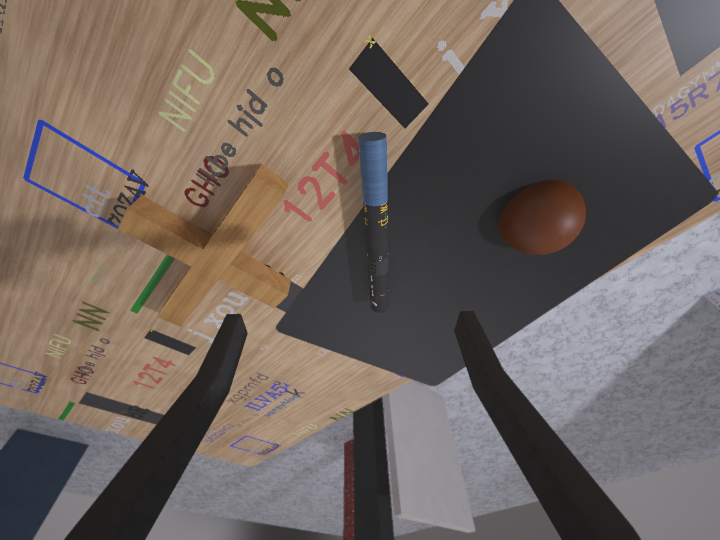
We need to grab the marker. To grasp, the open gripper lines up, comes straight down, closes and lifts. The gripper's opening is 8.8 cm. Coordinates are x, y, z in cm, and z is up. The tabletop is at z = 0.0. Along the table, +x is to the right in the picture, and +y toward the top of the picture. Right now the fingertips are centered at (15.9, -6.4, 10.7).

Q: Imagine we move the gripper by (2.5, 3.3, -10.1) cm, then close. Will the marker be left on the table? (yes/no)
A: no

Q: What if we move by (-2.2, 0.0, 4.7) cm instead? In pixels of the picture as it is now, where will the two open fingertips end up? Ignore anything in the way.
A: (129, 449) and (426, 442)

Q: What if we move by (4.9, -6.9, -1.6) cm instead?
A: (361, 377) and (506, 374)

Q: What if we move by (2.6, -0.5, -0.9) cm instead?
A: (310, 314) and (505, 312)

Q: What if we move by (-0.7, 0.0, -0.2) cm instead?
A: (229, 320) and (439, 318)
